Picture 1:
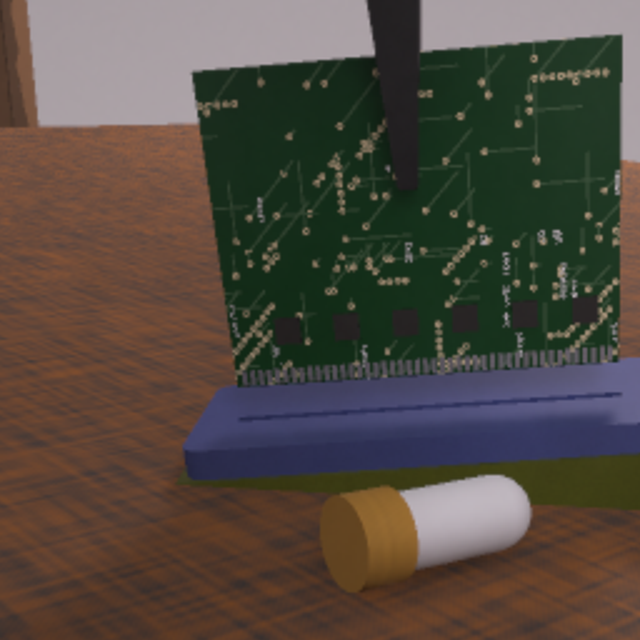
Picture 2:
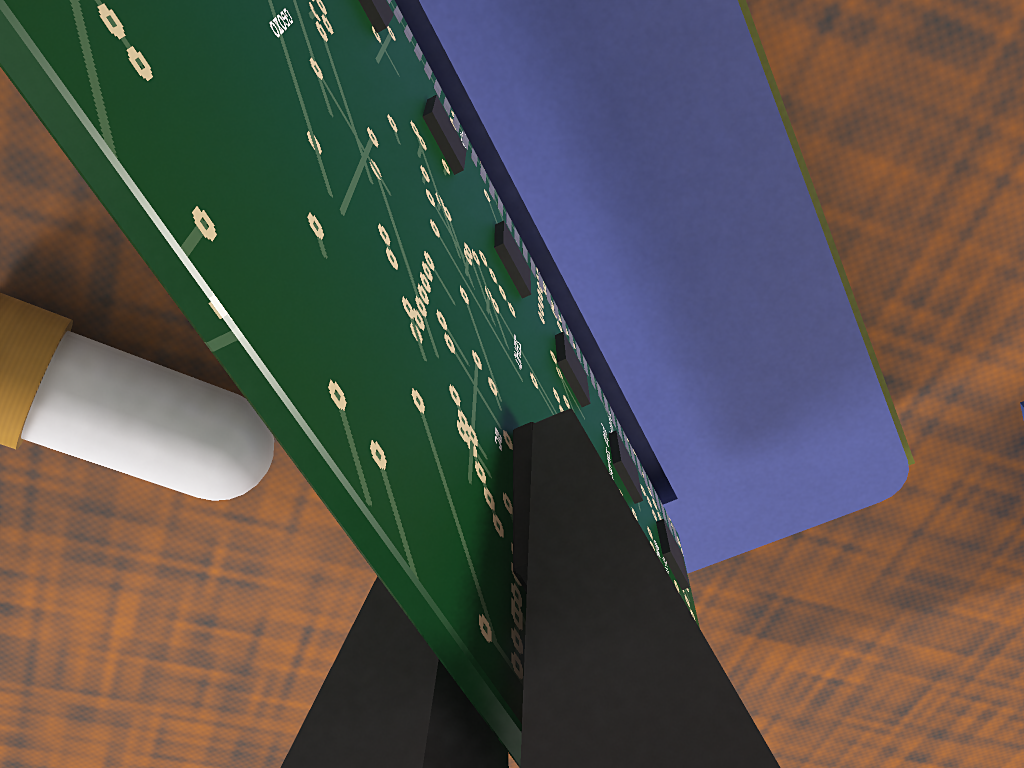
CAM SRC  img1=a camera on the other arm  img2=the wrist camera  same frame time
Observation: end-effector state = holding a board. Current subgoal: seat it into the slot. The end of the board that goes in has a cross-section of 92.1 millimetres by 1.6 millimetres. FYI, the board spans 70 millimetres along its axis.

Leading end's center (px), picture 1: (426, 374)
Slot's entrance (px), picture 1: (427, 406)
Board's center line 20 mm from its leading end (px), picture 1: (420, 290)
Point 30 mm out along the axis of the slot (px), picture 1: (418, 281)
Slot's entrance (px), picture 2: (516, 219)
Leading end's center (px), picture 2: (518, 247)
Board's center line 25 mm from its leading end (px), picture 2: (519, 352)
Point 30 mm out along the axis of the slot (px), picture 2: (517, 335)
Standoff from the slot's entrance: 8.1 mm
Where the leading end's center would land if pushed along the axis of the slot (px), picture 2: (517, 221)
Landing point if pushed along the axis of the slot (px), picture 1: (428, 406)

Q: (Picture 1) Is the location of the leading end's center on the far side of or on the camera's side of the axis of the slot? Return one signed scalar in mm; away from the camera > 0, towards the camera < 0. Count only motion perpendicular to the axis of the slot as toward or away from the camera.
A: 0.0
